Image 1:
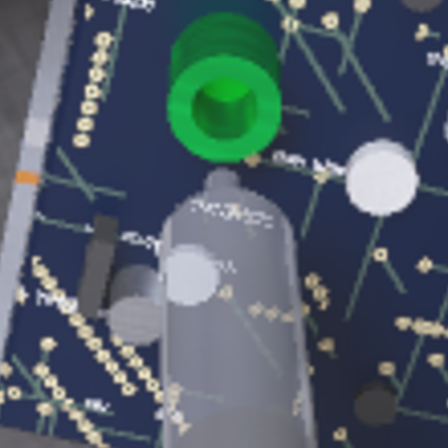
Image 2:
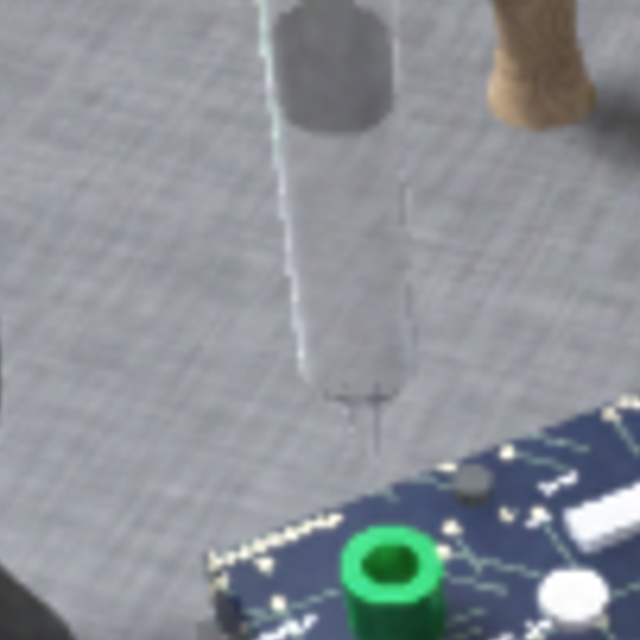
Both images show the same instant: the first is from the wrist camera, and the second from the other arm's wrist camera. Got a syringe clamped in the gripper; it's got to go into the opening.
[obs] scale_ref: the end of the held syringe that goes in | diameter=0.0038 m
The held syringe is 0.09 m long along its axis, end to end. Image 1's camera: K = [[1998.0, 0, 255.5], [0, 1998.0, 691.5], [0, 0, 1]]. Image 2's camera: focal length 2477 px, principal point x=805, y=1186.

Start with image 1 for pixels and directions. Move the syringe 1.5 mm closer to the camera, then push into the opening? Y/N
No. That move goes the wrong way. Tilt the syringe's tail end 2.1 deg left, pivoting on its tip. Move the syringe 1.5 mm farther from the camera. Then push it straight in.
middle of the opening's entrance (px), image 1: x=224, y=109
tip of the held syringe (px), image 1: x=222, y=183
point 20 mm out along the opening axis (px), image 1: x=224, y=213
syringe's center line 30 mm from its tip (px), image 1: x=234, y=369
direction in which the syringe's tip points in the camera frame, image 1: [-0.04, -0.68, 0.73]
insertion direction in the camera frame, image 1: [-0.01, -0.68, 0.73]
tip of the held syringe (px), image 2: x=366, y=446
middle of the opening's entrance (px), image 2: x=391, y=564
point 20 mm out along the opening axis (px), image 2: x=374, y=435
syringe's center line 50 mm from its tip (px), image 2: x=329, y=27
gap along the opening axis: 17.2 mm
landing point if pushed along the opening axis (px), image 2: x=381, y=557
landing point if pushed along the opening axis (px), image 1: x=223, y=95
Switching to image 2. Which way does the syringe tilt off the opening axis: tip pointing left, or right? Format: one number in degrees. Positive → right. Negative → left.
-1.8
